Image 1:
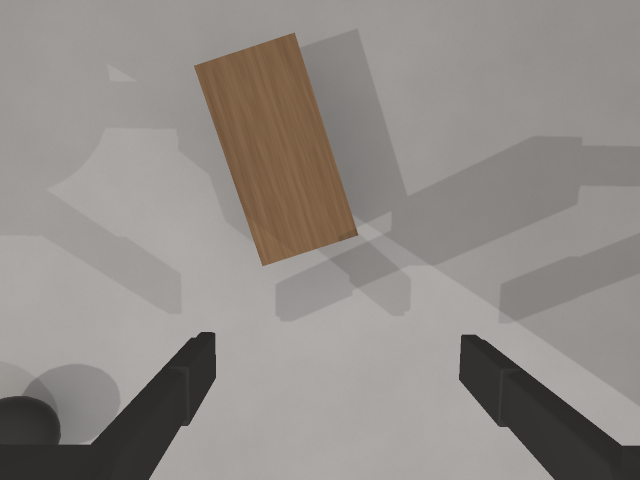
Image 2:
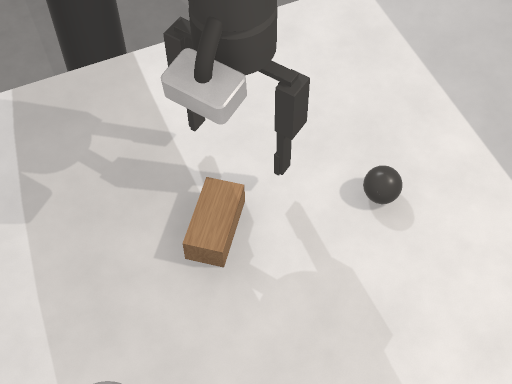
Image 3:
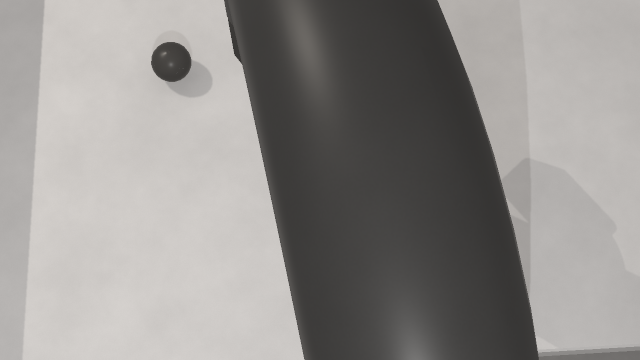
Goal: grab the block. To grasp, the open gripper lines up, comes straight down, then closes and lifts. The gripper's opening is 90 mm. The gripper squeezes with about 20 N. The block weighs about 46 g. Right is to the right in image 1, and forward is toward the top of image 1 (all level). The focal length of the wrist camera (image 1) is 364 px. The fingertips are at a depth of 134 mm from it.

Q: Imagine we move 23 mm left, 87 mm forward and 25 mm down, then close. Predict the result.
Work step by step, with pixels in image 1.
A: Open fingertips: (171, 127) and (388, 131)
Their height above the table: 5 mm
Way in: clear.
The fingers overlap it by 23 mm from their tips.
Width at the pads: 42 mm
Once gripped, the pads press on it about 10° from head-on.
Weight: about 46 g
Center of mass: (281, 157), 13 mm horizontally from the middle of where it's gripped
The pads can hold that.
Answer: It's held firmly, and lifts cleanly.

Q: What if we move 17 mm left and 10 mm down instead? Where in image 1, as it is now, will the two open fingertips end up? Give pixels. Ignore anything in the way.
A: (178, 345) and (406, 347)

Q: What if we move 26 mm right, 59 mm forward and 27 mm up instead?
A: (277, 190) and (595, 195)

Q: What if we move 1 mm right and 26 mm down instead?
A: (233, 331) and (437, 333)

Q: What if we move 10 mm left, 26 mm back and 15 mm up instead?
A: (175, 449) and (444, 449)

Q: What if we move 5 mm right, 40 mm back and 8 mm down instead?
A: (237, 444) and (461, 444)
